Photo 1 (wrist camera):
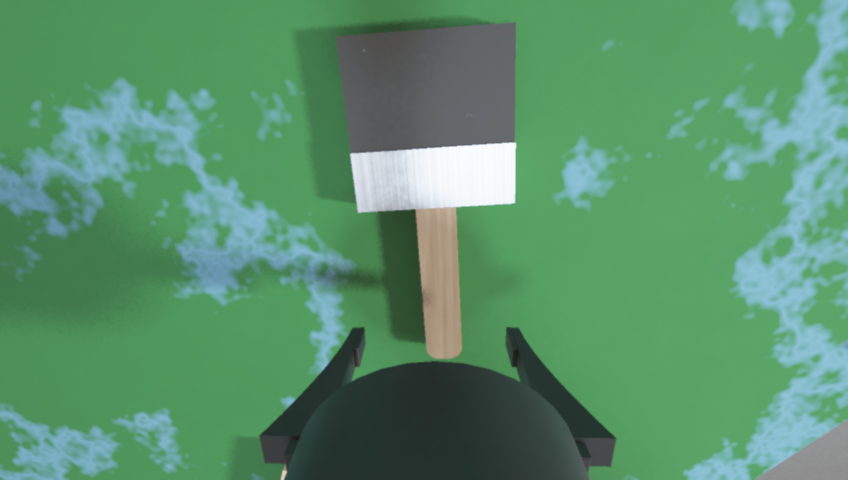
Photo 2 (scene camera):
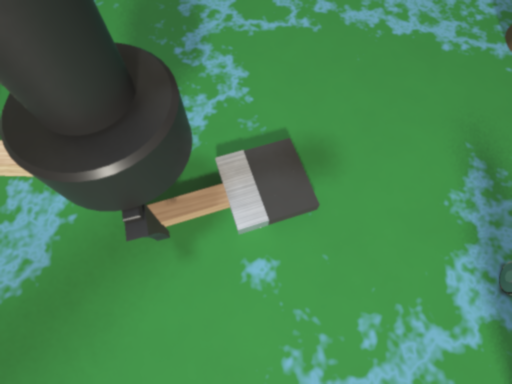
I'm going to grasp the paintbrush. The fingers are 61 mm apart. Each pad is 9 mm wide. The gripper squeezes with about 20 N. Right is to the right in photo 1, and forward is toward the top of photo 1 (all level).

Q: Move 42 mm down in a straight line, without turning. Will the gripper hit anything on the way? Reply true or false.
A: true
